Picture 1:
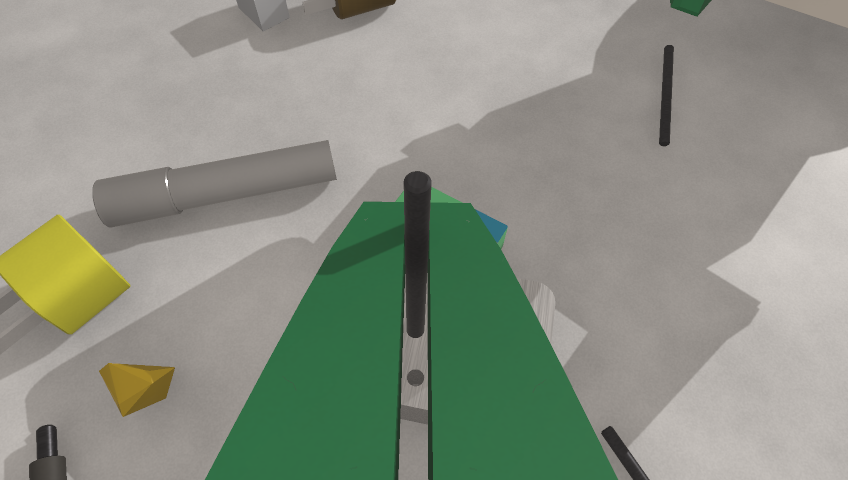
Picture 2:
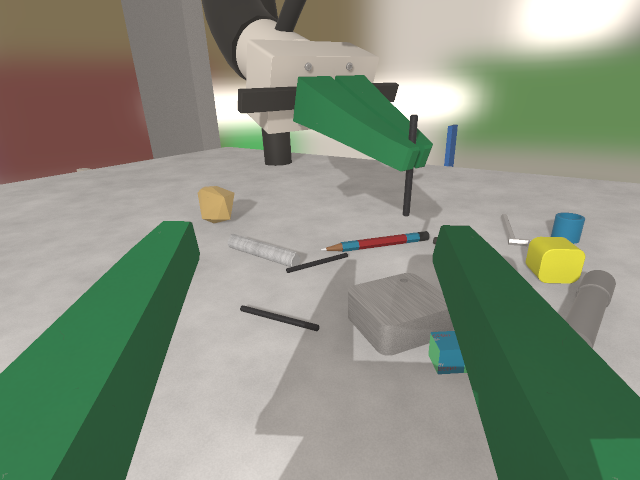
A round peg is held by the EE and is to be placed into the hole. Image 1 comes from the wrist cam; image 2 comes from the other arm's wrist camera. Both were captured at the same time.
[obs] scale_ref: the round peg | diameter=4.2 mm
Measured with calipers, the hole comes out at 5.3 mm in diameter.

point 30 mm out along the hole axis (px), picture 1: (414, 344)
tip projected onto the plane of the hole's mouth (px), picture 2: (402, 279)
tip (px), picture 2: (405, 215)
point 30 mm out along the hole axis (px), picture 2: (406, 237)
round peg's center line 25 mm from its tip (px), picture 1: (416, 281)
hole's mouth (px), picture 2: (404, 280)
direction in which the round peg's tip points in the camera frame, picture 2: [0.02, 0.90, 0.43]
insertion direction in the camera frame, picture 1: [-0.01, 0.49, 0.87]
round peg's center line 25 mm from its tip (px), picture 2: (409, 175)
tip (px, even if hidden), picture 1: (415, 330)
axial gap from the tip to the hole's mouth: 44.4 mm
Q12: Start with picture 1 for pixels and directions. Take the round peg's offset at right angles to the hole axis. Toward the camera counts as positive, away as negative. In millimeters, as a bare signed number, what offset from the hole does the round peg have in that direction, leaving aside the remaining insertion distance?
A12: 1.4
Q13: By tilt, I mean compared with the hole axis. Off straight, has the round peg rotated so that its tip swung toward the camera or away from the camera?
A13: Toward the camera
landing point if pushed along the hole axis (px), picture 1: (416, 382)
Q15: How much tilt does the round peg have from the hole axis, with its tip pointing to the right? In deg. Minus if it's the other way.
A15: -1
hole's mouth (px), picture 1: (415, 377)
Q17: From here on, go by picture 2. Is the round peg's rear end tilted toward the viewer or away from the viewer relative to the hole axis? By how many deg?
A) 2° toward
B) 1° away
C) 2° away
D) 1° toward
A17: A
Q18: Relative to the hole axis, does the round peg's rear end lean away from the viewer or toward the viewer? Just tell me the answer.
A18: toward
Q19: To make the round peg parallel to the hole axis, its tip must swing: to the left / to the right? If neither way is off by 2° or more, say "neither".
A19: neither
